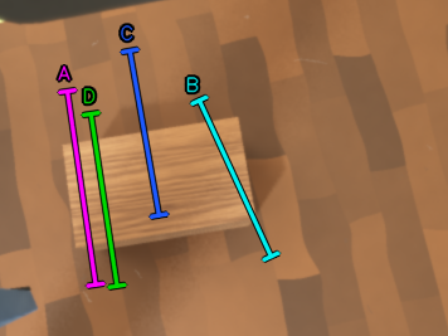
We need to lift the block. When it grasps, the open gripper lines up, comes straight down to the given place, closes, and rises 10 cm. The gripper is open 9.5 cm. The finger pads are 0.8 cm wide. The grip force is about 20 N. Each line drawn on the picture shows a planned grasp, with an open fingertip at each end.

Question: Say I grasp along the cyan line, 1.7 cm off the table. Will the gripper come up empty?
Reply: No
